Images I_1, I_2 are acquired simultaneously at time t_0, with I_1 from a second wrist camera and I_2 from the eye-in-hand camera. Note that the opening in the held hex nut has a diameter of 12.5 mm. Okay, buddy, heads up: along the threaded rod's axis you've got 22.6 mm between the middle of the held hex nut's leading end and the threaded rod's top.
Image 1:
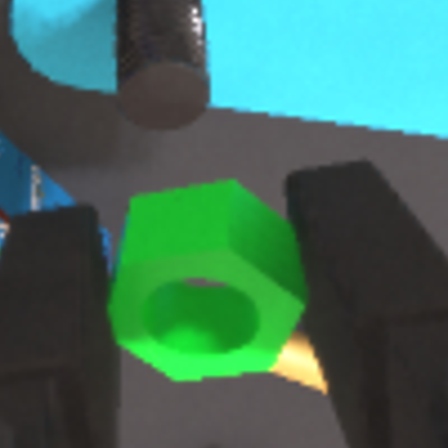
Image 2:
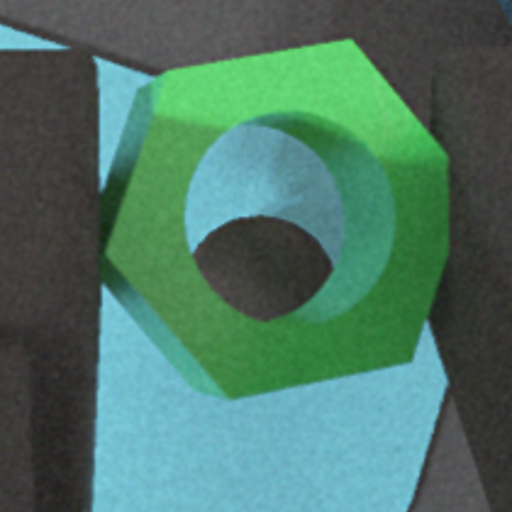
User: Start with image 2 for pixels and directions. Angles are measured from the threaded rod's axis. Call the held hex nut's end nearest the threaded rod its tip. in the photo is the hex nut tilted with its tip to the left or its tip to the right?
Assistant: left

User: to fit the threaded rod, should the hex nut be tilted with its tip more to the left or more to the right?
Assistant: right

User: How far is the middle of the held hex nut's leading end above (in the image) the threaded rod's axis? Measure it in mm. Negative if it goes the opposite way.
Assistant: 2.0

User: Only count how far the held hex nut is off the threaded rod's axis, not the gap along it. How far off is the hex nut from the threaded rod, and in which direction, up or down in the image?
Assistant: 2.0 mm up

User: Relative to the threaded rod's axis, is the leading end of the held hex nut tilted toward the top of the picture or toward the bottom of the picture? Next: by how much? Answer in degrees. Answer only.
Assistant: up, 6°
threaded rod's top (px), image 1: [163, 99]
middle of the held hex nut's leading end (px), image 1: [206, 249]
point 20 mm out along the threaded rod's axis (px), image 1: [170, 222]
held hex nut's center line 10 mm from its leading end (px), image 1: [200, 317]
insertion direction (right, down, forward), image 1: [-0.02, -0.79, 0.62]
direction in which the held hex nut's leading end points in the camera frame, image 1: [0.11, -0.73, 0.68]
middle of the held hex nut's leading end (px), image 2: [249, 223]
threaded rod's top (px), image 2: [262, 290]
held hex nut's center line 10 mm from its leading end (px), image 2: [290, 218]
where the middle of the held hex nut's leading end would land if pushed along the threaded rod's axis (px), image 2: [212, 263]
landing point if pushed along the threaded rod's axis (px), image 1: [195, 107]
